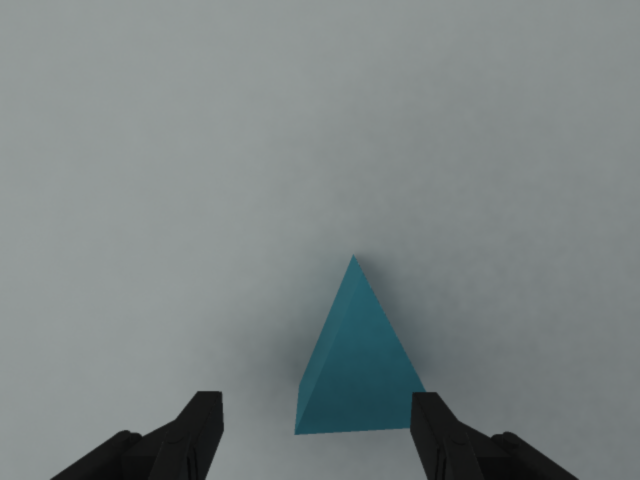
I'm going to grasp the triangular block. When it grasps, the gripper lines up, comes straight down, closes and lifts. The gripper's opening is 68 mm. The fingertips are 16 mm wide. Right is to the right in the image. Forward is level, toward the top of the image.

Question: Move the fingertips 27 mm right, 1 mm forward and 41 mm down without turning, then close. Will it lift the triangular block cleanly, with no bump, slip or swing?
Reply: Yes.

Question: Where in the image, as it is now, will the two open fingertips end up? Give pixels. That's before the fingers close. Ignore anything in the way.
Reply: [302, 350] and [442, 350]

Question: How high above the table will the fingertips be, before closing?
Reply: 18 mm
